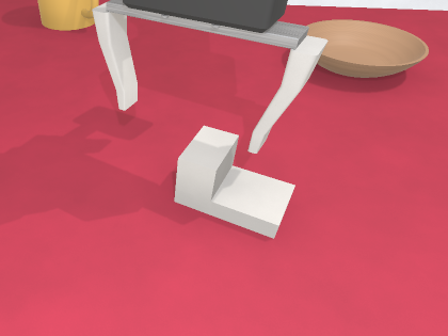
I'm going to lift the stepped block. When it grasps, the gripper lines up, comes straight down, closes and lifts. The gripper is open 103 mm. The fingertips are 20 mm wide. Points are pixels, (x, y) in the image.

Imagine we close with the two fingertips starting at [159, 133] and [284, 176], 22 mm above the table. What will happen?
It's held firmly, and lifts cleanly.
